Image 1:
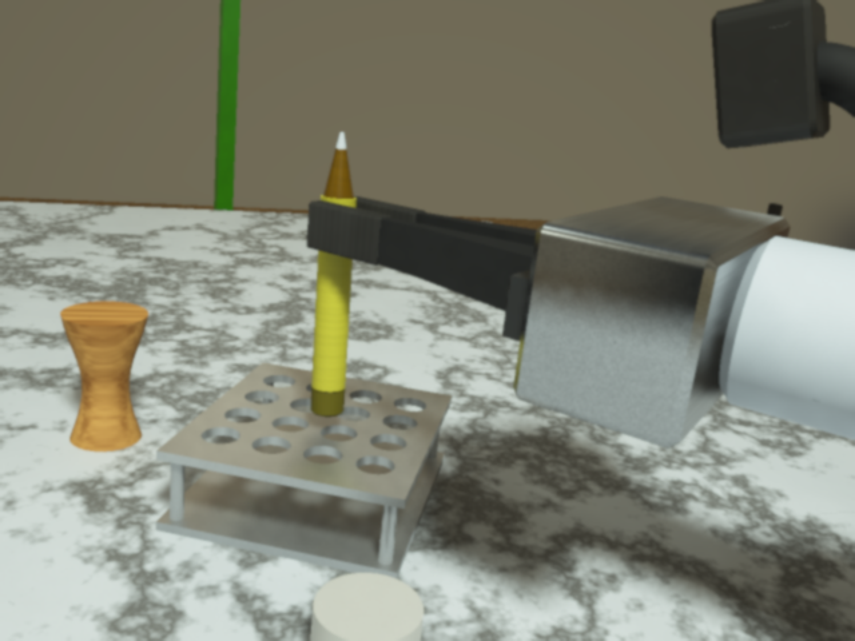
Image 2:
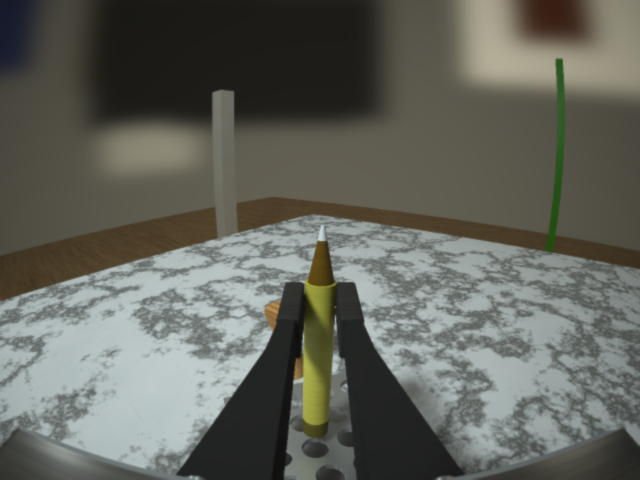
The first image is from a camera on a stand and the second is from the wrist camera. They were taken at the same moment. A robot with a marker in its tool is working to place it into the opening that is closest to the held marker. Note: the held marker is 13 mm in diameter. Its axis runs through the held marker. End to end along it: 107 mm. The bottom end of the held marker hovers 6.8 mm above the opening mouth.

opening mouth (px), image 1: [338, 433]
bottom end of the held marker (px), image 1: [327, 412]
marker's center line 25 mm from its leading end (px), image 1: [330, 350]
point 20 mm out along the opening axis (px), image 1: [342, 385]
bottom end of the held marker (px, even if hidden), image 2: [315, 430]
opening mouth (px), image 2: [315, 447]
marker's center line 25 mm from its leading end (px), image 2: [316, 395]
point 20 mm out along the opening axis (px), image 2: [315, 422]
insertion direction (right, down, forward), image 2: [0.00, 0.96, 0.27]
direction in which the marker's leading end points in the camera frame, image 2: [-0.03, 0.98, 0.21]
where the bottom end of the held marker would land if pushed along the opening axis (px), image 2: [315, 438]
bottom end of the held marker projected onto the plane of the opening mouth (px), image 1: [325, 427]

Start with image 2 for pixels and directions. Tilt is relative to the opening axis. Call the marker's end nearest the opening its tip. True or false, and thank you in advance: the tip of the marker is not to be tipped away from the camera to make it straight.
False

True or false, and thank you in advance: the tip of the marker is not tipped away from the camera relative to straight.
True

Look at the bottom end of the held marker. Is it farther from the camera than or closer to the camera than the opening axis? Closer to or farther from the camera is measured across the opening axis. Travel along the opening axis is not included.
farther

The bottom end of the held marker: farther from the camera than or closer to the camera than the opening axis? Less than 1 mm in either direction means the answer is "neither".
farther

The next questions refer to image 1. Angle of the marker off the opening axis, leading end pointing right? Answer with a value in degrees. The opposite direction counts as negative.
1.3

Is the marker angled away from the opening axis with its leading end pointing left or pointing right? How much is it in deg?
1.3° right
